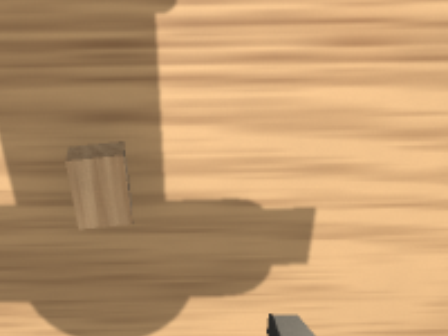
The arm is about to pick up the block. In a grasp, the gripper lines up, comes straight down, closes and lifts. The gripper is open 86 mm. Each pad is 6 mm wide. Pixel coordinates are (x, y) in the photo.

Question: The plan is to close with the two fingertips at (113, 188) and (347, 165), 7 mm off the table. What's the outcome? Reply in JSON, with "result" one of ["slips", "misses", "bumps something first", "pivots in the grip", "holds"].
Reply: {"result": "bumps something first"}
